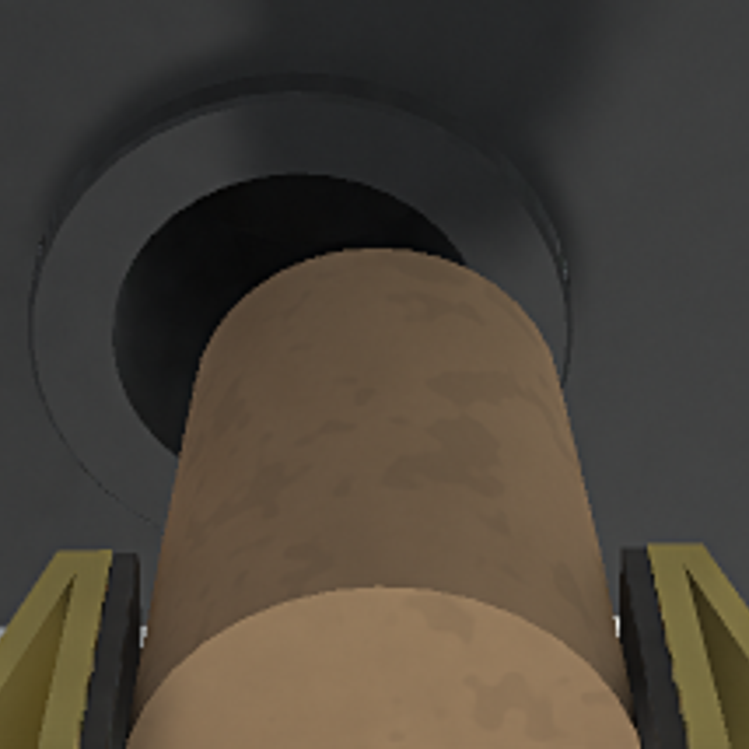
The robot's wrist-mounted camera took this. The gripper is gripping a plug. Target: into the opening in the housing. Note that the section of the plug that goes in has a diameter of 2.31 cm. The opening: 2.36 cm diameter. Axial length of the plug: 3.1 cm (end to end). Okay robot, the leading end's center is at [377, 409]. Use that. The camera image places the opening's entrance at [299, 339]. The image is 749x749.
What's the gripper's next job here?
Shift the plug 4.7 mm to the left and 3.3 mm away from the viewer. Then push it straight in.
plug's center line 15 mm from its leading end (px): [379, 578]
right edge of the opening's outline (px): [487, 341]
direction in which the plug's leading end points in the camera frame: [0.01, -0.33, 0.95]
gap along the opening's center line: 12.2 mm
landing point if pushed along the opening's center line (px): [375, 294]
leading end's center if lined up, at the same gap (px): [295, 457]
